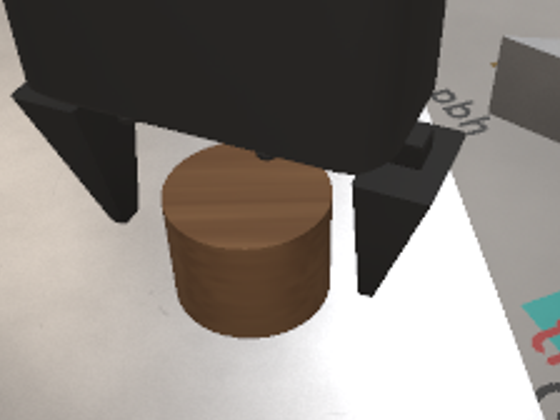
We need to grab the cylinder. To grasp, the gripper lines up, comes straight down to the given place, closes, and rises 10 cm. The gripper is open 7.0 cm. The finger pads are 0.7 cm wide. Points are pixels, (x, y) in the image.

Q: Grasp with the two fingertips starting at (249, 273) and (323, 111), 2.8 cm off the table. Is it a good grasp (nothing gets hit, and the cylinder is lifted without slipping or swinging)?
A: Yes
